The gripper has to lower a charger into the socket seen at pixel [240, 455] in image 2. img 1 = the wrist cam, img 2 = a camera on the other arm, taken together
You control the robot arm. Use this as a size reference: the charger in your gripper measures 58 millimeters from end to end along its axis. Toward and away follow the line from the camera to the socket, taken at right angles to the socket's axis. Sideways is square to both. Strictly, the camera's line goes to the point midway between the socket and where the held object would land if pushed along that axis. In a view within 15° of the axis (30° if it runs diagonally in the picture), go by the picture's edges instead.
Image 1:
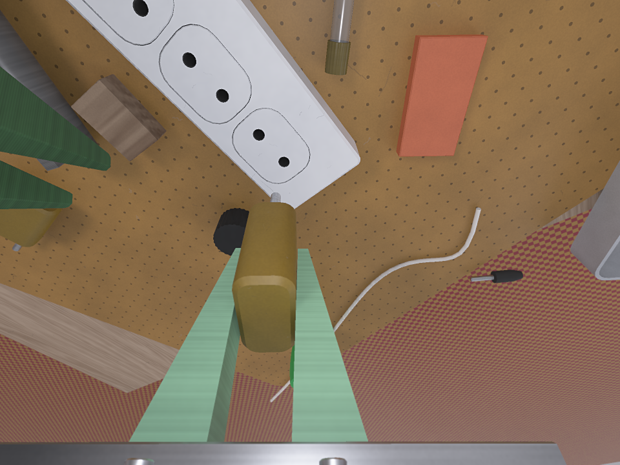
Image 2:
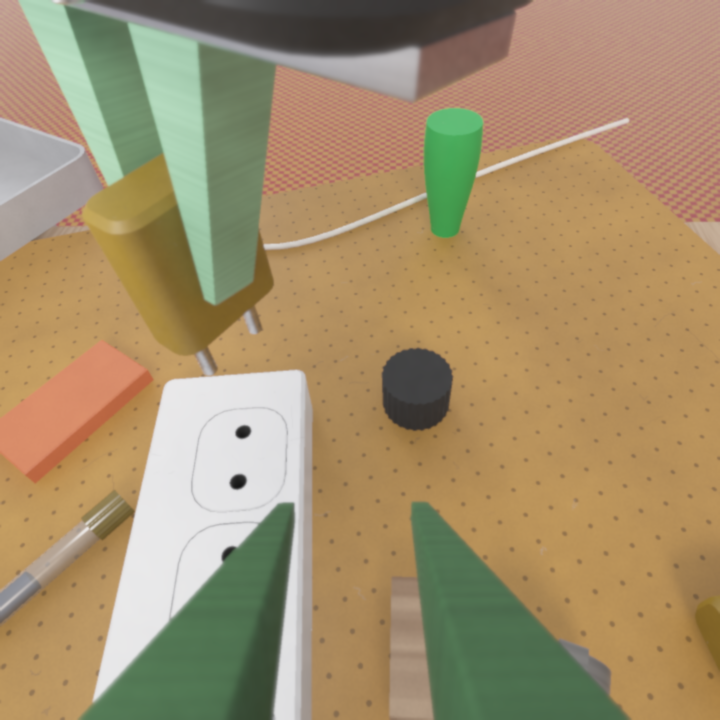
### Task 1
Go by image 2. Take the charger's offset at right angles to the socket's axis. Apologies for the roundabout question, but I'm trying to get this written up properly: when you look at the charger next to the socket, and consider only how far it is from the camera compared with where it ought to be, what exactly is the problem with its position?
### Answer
It's too far from the camera
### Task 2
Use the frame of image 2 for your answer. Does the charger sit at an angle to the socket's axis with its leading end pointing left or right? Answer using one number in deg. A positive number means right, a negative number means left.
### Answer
2
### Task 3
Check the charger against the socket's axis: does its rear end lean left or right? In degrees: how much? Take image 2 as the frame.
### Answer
Left, 2°
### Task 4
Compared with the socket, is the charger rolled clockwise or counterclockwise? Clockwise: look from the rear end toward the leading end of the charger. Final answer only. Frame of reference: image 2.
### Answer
Clockwise
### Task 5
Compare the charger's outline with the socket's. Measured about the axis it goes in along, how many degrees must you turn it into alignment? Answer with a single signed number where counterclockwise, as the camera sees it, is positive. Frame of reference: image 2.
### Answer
+40 degrees
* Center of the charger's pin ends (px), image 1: [276, 214]
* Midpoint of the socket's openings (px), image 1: [271, 148]
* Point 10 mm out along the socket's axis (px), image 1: [269, 156]
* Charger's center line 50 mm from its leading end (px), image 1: [268, 300]
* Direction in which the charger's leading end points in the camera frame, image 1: [-0.03, -0.60, 0.80]
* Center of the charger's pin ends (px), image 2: [234, 349]
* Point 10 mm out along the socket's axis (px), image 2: [233, 441]
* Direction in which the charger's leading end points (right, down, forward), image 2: [0.08, 0.63, 0.77]
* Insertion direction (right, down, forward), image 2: [0.05, 0.63, 0.77]
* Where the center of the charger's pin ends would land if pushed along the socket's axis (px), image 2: [260, 418]
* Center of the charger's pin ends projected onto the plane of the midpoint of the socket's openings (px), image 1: [282, 174]
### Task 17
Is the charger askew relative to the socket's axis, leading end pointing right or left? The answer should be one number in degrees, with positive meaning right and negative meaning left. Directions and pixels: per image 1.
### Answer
-1
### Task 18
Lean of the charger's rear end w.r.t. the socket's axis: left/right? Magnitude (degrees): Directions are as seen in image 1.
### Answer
Right, 1°
